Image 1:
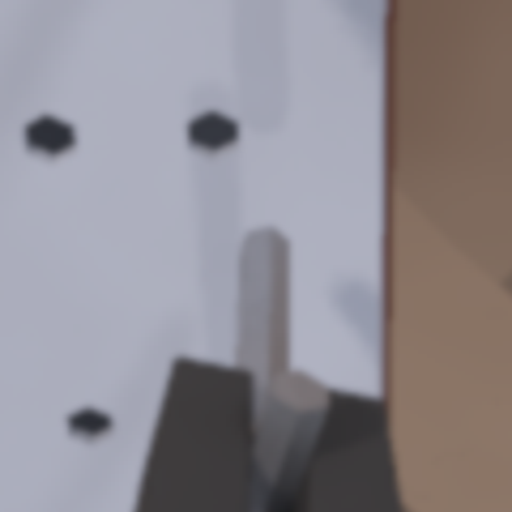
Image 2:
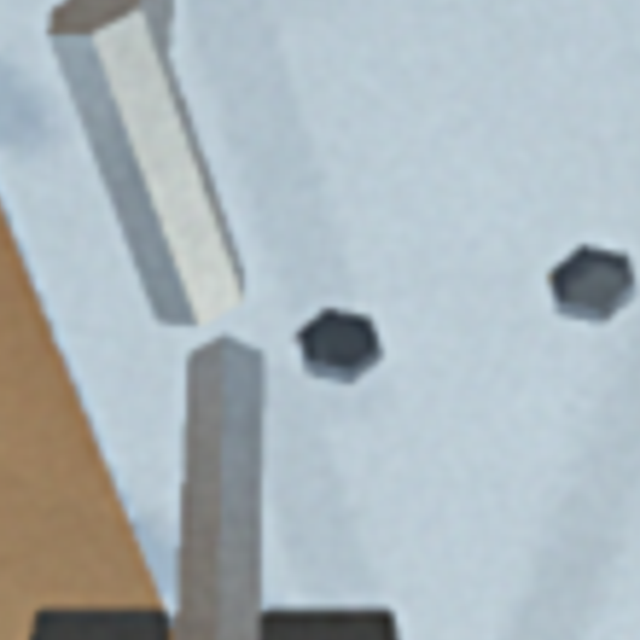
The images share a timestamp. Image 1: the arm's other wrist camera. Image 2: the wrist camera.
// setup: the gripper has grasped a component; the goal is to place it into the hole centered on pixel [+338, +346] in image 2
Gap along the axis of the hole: 10 mm
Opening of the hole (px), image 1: (212, 135)
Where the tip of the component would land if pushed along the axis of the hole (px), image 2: (231, 279)
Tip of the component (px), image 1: (265, 245)
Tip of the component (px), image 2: (226, 367)
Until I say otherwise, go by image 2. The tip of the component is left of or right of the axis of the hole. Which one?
Left
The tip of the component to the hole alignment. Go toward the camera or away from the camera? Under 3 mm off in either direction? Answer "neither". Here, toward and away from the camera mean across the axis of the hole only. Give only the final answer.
Away
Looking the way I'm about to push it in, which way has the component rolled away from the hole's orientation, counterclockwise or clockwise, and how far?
Clockwise, 16°.
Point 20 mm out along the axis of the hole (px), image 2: (337, 536)
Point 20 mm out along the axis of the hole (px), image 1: (206, 253)
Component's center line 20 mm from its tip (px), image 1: (261, 372)
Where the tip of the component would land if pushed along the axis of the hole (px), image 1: (266, 189)
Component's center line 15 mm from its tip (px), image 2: (221, 520)
